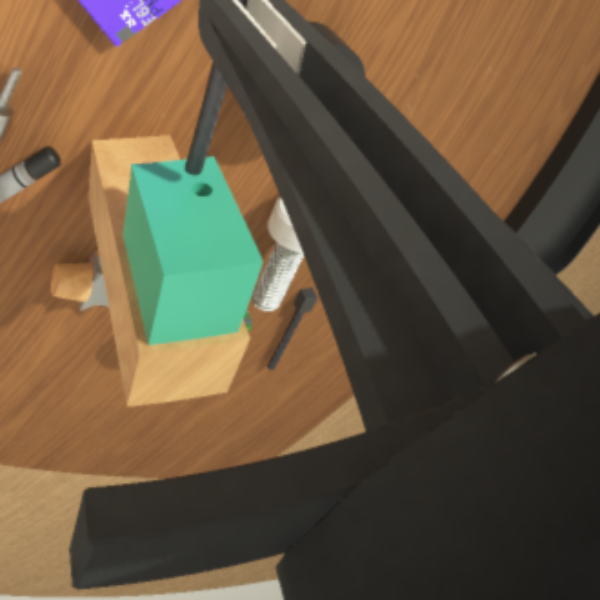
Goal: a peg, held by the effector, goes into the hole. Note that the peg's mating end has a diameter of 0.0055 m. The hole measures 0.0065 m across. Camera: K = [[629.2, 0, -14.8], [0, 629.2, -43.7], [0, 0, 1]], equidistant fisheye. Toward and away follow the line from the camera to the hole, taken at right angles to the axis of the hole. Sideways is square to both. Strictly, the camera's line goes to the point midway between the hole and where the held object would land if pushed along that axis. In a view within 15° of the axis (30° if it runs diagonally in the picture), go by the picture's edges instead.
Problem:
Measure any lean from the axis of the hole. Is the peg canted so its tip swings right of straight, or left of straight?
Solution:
Left

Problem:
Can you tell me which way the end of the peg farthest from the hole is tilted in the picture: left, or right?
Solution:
Right

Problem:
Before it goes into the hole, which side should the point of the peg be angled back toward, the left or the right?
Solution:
It should be angled back toward the right.

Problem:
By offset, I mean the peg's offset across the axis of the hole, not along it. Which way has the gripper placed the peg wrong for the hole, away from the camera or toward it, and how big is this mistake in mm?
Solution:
Away from the camera, 1.7 mm.

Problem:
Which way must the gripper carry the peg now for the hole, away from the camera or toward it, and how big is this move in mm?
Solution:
Toward the camera, 1.7 mm.

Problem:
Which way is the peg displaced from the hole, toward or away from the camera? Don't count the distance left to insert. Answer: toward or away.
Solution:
away

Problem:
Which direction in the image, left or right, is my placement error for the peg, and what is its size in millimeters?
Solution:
Left, 3.7 mm

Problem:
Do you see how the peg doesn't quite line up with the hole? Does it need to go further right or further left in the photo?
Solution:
It needs to go further right.
